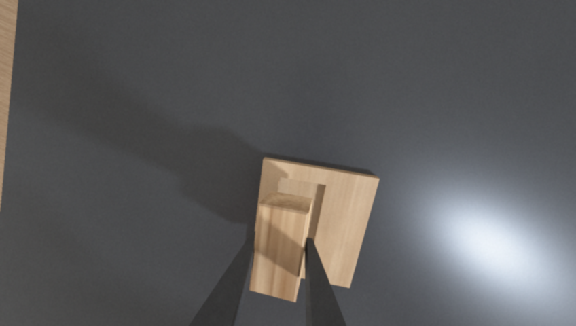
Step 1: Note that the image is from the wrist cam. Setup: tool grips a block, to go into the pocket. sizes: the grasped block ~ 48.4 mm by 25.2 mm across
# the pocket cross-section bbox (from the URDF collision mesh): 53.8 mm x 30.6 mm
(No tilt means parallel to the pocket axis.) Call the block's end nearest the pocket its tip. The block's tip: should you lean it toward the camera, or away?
toward

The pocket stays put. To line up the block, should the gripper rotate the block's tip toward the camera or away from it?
Rotate the tip 7° toward the camera.

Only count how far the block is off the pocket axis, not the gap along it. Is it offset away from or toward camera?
Away

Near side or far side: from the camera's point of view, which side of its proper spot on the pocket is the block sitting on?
Far side

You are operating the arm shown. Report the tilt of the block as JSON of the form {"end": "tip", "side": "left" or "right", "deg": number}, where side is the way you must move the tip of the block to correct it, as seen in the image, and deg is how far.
{"end": "tip", "side": "left", "deg": 6}

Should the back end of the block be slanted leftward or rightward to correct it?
It should be slanted rightward.

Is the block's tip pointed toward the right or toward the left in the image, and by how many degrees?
Toward the right, 6°

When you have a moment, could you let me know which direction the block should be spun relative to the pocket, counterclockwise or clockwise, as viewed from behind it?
Clockwise

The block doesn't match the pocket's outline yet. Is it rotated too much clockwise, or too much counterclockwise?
It's rotated too much counterclockwise.

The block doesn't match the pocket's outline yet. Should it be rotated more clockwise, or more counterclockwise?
It should be rotated more clockwise.

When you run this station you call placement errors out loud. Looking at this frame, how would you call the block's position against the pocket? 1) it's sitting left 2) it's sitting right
1
